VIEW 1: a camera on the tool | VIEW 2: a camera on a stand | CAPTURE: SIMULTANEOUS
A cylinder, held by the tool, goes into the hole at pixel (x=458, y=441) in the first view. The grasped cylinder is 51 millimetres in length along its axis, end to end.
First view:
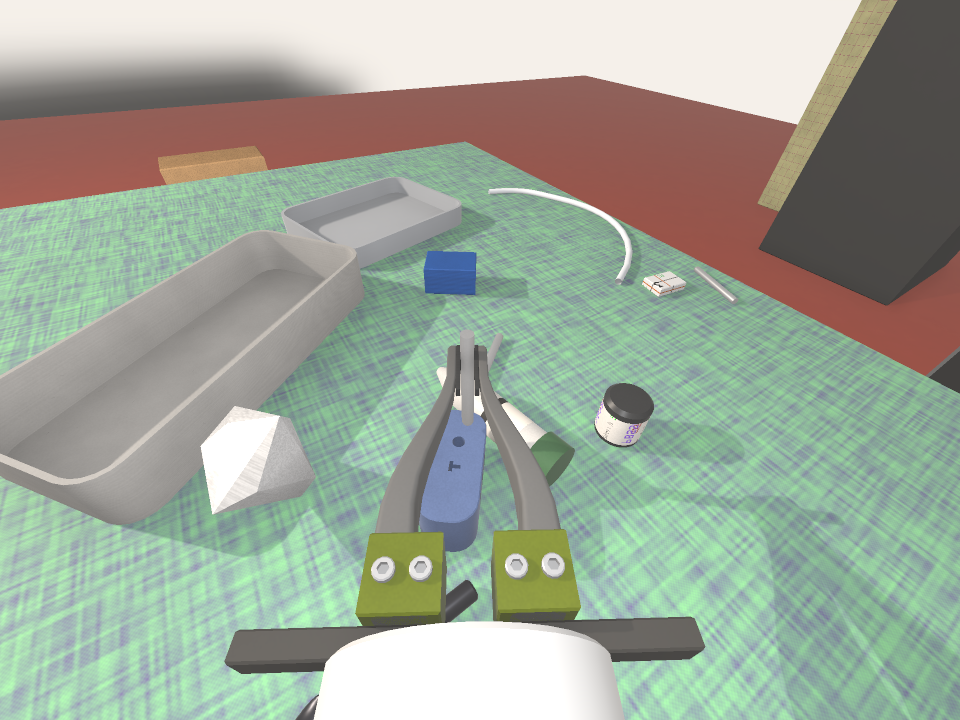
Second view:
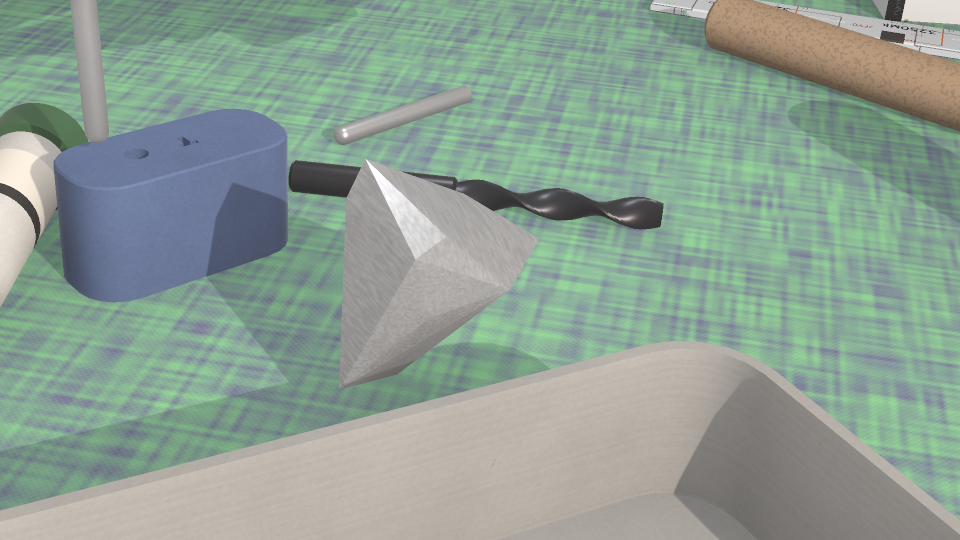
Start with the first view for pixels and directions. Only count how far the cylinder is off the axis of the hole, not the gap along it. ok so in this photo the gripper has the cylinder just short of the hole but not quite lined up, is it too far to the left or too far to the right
too far to the right
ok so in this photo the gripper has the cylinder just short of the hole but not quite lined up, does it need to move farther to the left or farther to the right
farther to the left
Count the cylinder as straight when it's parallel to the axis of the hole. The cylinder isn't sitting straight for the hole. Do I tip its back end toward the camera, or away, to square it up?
Toward
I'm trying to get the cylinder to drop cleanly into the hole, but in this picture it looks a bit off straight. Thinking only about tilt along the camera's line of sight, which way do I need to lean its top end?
Toward the camera
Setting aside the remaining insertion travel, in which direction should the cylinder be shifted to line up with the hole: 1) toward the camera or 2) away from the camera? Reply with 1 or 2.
1
